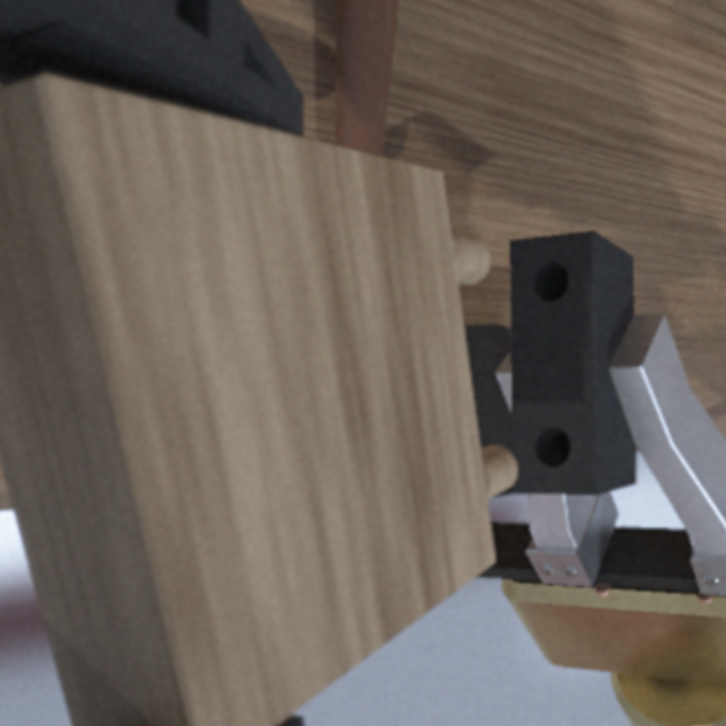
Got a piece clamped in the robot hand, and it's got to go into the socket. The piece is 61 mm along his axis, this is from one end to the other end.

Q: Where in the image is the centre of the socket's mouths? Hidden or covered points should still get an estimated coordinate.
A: x=551, y=364
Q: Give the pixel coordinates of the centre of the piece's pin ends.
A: x=485, y=365
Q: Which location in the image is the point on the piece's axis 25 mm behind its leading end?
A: x=378, y=389
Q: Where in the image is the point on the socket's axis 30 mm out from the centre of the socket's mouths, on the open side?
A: x=466, y=350
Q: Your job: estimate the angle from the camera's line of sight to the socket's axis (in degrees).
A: 29
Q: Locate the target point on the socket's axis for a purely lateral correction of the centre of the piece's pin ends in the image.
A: x=469, y=350
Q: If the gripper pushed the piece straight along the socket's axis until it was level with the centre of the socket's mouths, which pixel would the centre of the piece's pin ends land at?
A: x=564, y=375
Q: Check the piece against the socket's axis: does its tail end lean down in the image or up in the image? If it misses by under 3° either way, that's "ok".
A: Down
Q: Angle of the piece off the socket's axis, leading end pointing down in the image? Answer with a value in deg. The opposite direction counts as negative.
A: -12
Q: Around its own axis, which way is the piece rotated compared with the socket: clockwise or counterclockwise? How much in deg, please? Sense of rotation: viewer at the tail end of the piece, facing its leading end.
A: 0°
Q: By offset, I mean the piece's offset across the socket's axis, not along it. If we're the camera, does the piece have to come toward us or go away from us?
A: away from us
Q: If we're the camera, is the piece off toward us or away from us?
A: toward us
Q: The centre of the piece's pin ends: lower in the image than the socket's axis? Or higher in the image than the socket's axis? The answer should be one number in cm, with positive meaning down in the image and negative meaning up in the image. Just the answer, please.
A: 0.2
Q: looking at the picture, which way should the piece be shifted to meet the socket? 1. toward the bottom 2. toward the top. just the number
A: 2
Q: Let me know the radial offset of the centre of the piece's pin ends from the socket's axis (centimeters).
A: 0.4
